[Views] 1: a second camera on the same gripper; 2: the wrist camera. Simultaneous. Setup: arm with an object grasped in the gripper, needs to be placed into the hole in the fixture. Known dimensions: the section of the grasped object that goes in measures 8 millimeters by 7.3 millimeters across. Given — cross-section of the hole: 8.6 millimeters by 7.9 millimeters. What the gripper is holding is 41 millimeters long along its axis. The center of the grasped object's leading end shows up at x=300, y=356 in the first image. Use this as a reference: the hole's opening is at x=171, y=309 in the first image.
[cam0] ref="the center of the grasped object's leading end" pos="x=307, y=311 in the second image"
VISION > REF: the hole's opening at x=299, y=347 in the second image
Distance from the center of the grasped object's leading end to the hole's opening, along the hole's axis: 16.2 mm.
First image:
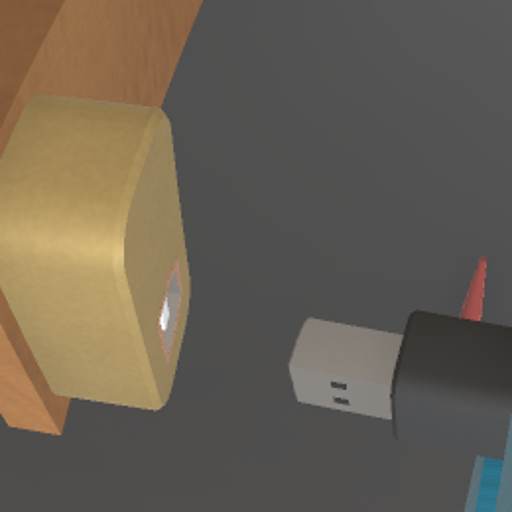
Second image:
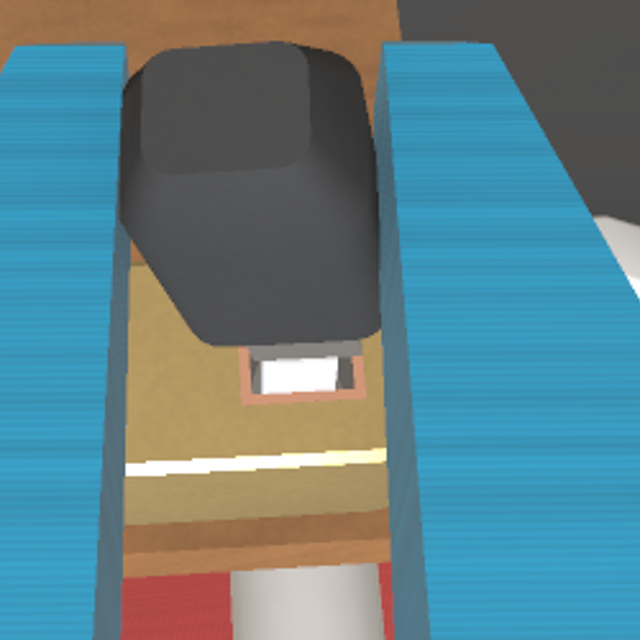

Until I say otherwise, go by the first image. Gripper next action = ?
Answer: Tilt the object's back end 3 deg up in the image and 11 deg farther from the camera, pivoting on its tip. Twist it 3 deg counterclockwise, as seen from its back end. Move the object 3 mm up in the image and 2 mm farther from the camera. Then guide it straight in.
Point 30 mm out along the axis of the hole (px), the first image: x=421, y=344
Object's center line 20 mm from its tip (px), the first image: x=471, y=388
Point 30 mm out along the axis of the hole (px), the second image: x=312, y=179
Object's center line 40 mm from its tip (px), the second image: x=227, y=112
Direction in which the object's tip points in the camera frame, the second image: [0.13, 0.42, 0.90]
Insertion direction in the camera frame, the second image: [-0.01, 0.55, 0.84]
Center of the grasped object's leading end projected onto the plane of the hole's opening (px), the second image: x=300, y=390
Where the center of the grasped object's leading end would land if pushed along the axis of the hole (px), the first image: x=163, y=337
